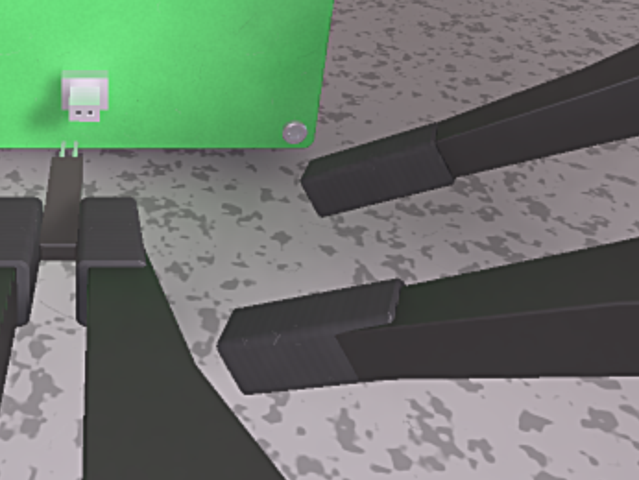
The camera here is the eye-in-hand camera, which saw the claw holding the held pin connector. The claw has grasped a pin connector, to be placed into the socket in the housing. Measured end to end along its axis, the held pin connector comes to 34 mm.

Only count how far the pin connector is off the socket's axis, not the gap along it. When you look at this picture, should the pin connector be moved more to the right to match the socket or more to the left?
right
